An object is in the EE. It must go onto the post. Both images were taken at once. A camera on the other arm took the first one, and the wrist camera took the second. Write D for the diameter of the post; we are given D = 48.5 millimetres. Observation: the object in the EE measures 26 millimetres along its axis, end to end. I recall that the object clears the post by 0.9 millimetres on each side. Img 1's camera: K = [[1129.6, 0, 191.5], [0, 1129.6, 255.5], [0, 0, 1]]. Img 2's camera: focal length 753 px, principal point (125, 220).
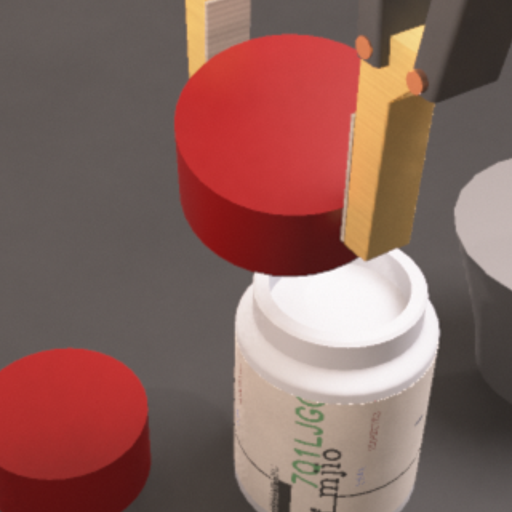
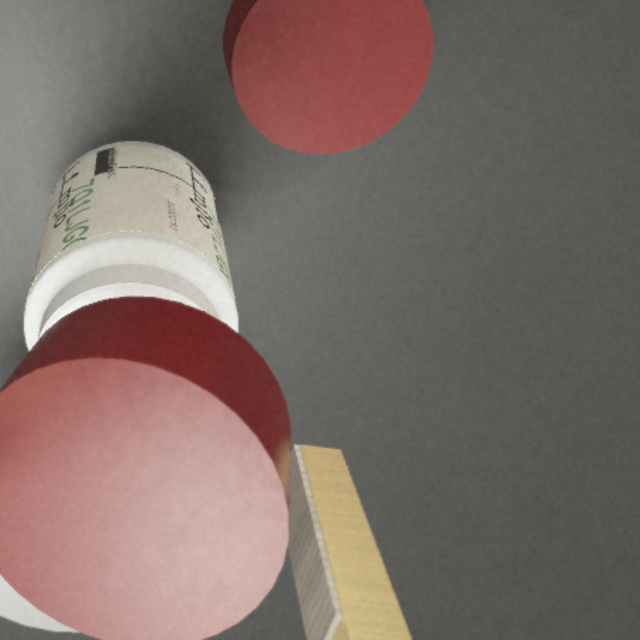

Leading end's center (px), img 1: (287, 186)
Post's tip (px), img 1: (339, 283)
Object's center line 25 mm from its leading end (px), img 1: (291, 121)
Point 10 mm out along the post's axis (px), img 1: (342, 256)
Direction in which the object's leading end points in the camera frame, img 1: [0.04, 0.55, 0.83]
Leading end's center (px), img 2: (148, 425)
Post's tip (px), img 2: (130, 365)
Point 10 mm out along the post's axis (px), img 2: (130, 392)
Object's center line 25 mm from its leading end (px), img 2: (118, 508)
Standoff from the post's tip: 40.5 mm
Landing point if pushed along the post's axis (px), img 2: (146, 305)
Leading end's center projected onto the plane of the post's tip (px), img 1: (282, 306)
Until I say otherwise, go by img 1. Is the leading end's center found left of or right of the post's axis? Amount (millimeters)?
Left, 15.3 mm
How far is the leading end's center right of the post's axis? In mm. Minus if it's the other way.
-15.3
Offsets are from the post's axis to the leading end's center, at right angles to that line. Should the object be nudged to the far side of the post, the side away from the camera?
Yes
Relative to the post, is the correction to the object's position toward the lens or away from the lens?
Away from the lens
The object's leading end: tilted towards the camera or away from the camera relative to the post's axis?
Away
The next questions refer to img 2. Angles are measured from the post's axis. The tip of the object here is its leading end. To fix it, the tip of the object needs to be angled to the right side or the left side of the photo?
It needs to be angled to the left side.
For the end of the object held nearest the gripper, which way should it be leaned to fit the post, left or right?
right
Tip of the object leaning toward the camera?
No
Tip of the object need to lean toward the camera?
Yes
